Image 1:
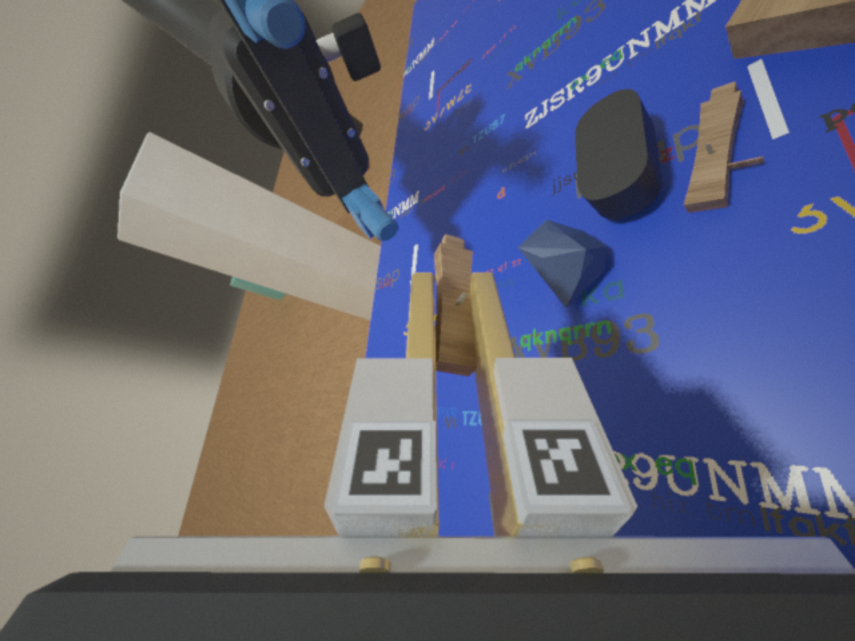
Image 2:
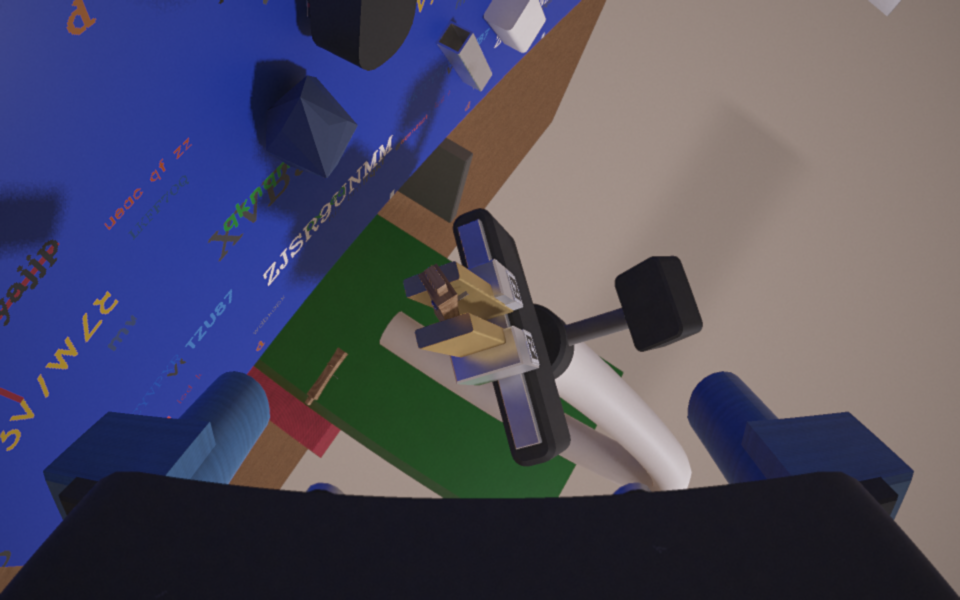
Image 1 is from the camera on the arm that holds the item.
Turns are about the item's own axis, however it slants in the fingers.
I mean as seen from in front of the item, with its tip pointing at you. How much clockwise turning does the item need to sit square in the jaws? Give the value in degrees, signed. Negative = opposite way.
19

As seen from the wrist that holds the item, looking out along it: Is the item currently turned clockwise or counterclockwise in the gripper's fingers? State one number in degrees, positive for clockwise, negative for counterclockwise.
19

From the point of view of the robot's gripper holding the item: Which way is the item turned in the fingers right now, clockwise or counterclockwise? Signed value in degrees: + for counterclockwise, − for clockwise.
-19

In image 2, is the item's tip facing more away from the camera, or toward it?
Toward
